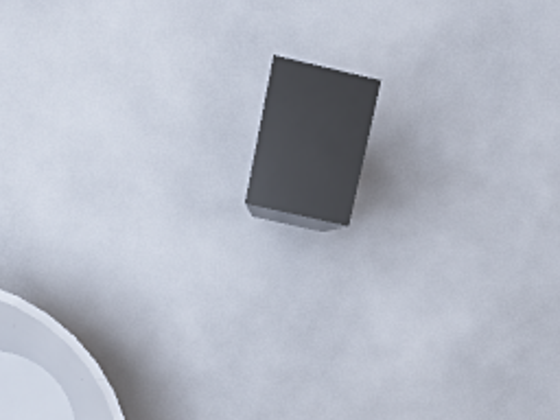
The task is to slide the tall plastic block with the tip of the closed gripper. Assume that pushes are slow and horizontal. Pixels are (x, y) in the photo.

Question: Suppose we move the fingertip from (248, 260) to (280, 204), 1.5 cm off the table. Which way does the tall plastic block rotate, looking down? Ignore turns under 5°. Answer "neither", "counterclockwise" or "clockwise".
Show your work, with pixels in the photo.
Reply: In the photo, it goes mostly up.
The center of mass is at (303, 162). Projected to the push's height, it's at (298, 172).
The push's line passes through the center of mass.
Pushing up, through the center of mass, slides it with almost no turn.
Answer: neither
